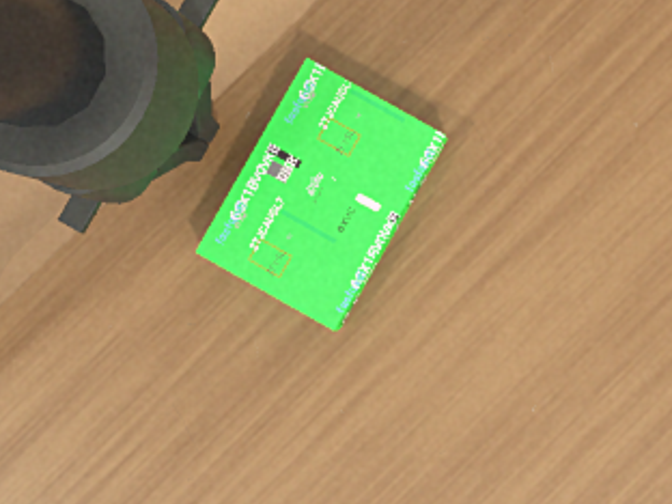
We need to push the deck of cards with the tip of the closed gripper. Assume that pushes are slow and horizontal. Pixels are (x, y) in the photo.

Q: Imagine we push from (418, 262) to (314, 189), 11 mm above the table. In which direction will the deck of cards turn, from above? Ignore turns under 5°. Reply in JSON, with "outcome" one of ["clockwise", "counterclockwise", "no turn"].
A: {"outcome": "no turn"}
